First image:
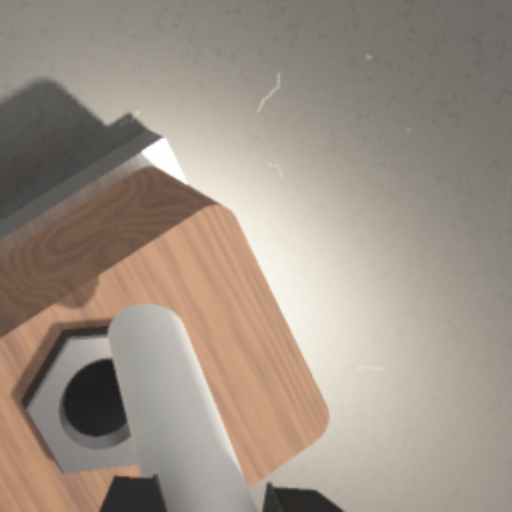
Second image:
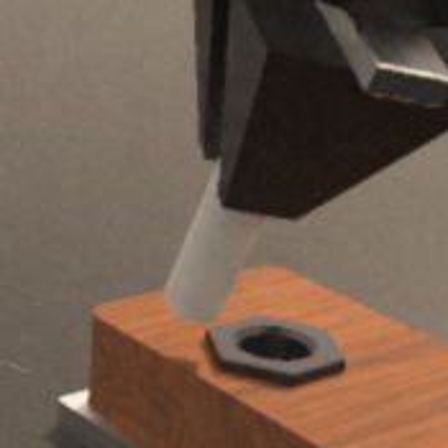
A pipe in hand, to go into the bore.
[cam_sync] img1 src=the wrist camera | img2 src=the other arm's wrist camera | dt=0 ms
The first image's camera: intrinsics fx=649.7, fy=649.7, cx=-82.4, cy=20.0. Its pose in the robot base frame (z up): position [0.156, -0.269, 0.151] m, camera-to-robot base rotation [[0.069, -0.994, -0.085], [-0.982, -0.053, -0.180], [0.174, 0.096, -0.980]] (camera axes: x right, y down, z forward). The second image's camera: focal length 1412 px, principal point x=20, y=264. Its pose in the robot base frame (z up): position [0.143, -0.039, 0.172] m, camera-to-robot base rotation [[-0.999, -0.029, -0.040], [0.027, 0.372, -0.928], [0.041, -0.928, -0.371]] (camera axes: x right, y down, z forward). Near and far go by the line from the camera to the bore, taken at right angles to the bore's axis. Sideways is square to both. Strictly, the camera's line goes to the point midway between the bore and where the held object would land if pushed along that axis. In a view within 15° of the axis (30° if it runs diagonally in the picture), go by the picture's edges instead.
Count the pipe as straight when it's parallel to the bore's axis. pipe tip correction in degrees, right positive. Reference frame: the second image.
15.1
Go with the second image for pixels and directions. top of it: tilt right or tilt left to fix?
left
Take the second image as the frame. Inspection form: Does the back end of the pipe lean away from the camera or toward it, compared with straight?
The back end leans 12.0° toward the camera.
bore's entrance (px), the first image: x=105, y=403
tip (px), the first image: x=146, y=335
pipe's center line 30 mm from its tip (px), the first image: x=196, y=492
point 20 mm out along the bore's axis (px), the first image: x=158, y=482
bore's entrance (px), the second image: x=274, y=342
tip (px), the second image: x=192, y=302
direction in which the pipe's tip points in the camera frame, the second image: [-0.26, 0.78, 0.57]
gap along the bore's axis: 8.6 mm
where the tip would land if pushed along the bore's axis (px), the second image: x=189, y=336
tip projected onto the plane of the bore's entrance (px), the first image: x=123, y=310
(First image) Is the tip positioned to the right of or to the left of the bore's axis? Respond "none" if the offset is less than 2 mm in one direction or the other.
right
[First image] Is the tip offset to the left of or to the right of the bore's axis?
right
